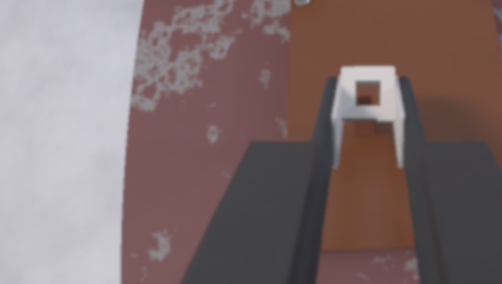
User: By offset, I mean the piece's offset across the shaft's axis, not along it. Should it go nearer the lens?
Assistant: Yes
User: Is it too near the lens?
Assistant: No
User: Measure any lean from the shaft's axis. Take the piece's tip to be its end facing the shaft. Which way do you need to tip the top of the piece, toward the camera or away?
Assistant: away
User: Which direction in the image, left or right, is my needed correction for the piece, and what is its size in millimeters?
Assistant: Left, 2 mm
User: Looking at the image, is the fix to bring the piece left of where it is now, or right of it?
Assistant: The fix is to bring it left.
